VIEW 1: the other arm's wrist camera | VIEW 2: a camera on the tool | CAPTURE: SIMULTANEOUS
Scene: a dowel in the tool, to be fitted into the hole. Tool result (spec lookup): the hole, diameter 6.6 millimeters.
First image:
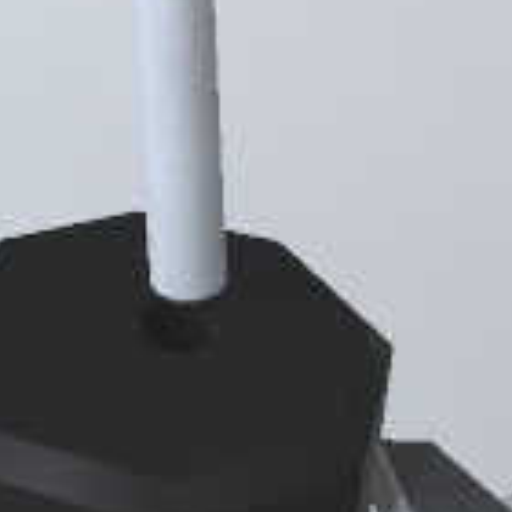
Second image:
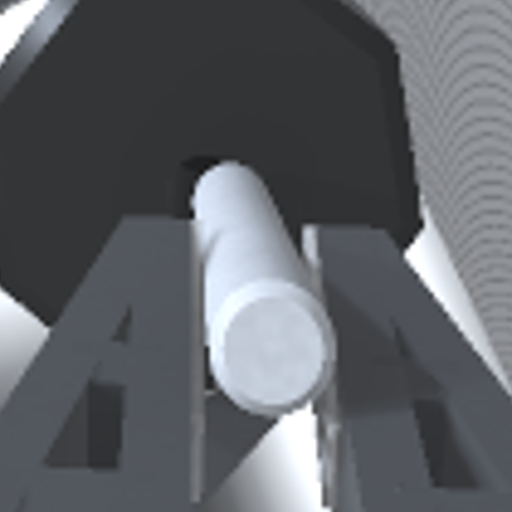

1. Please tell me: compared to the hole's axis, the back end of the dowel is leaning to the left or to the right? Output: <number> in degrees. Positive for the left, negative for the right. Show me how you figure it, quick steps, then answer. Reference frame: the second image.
Tip at (230, 202)
50 mm back along its center line: (265, 322)
If it were straight, that would be at (259, 432)
The difference has a component of 7.1 px to the right
At about 18.71 px/mm, that's 7.1 / 18.71 = 0.4 mm
Its back end leans asin(0.4 / 50) = 0° that way
Answer: 0

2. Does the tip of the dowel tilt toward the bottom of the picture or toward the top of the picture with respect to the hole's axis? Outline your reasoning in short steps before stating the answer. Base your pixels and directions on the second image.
Tip at (230, 202)
50 mm back along its center line: (265, 322)
If it were straight, that would be at (259, 432)
The difference has a component of 107.6 px toward the top of the picture
At about 19.5 px/mm, that's 107.6 / 19.5 = 5.5 mm
Its back end leans asin(5.5 / 50) = 6° that way, so its tip points toward the bottom of the picture
Answer: Down

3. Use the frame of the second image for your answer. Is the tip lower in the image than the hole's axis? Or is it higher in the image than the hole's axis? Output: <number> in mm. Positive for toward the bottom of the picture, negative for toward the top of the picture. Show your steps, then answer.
Tip at (230, 202), hole at (205, 194)
Gap along the axis ≈ 2.6 mm
Pushed straight in, it lands at (229, 194)
Its miss has a component of 0.3 px toward the top of the picture
Scale that way ≈ 11.87 px/mm
Offset = 0.3 / 11.87 = 0.0 mm
Answer: 0.0
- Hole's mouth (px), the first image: (176, 326)
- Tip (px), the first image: (189, 286)
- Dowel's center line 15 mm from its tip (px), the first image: (179, 121)
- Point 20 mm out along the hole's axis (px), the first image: (188, 108)
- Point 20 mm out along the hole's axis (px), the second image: (208, 259)
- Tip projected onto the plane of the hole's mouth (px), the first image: (187, 313)
